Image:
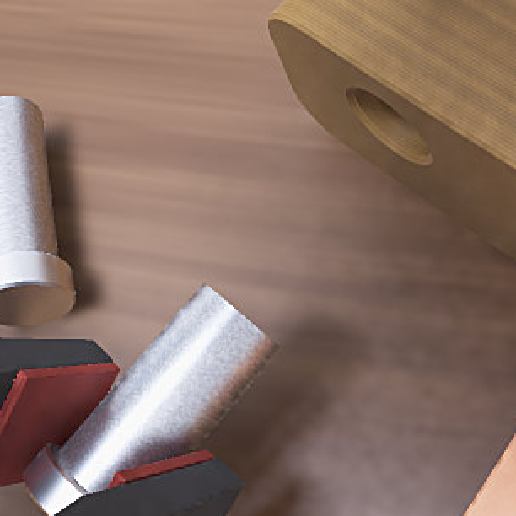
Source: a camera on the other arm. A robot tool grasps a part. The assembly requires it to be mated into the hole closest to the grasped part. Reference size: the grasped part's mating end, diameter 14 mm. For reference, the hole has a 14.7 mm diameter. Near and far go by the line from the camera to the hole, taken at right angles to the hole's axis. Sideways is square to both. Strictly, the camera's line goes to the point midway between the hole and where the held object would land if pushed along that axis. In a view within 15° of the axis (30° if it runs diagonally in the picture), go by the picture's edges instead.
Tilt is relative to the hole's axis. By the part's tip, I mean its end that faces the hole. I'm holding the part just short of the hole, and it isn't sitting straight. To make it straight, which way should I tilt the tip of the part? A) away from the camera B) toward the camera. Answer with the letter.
A

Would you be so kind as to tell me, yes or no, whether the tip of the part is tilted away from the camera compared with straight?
No

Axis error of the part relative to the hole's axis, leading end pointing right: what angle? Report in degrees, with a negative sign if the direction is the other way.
-1

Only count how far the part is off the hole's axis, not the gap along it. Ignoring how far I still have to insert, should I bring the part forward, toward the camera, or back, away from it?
I should bring it back.

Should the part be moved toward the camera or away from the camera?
away from the camera

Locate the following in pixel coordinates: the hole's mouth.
(388, 127)

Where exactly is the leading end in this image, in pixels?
(242, 315)

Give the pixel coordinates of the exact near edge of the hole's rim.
(398, 115)

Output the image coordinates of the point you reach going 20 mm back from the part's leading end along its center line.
(151, 422)

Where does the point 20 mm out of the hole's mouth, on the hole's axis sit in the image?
(300, 225)

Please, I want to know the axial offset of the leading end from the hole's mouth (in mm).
35.5

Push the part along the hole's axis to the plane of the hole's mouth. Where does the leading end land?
(402, 134)

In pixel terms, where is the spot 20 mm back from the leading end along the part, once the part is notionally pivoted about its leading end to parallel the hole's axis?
(149, 421)
